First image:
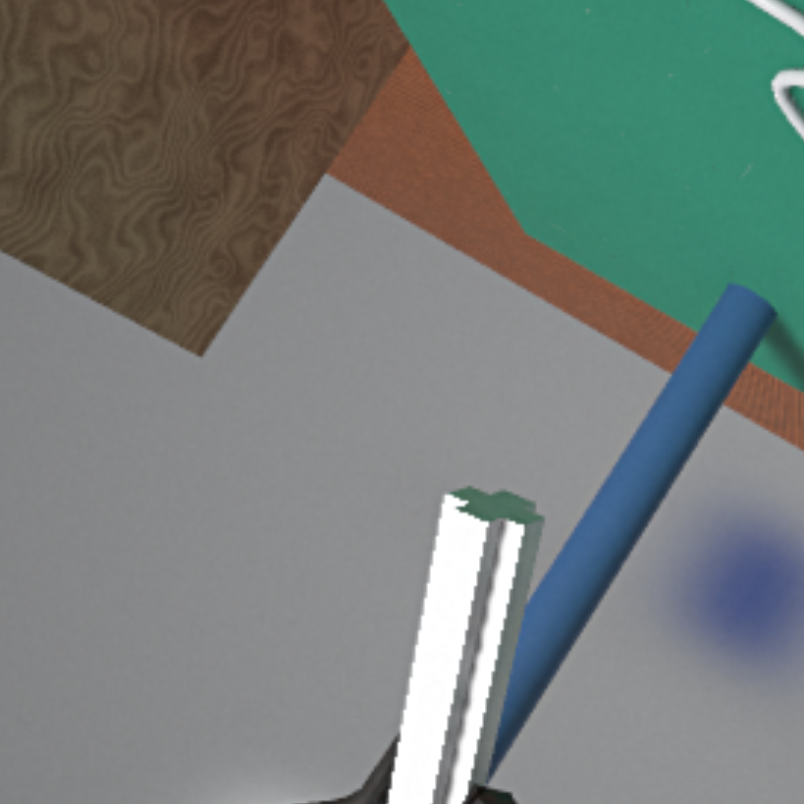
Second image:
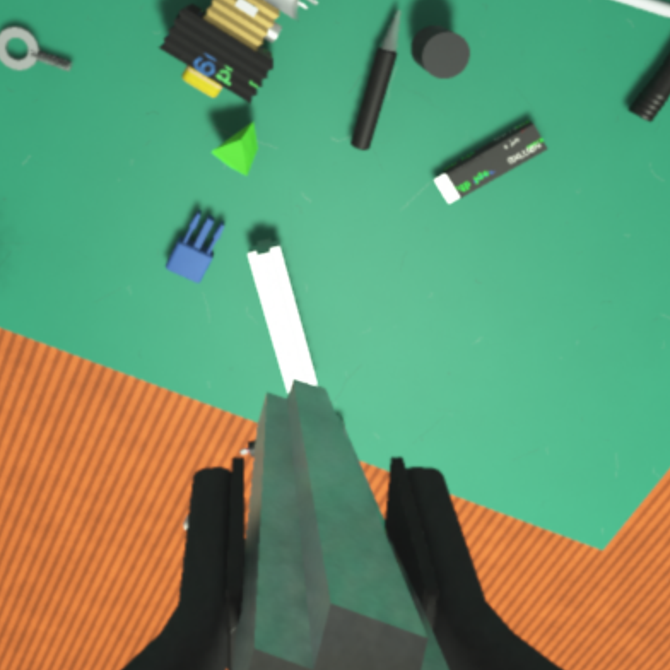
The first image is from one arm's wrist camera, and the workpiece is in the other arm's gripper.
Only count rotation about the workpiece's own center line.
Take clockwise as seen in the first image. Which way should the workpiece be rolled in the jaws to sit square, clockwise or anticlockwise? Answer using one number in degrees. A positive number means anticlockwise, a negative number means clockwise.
-17
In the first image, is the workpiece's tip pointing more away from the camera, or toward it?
toward
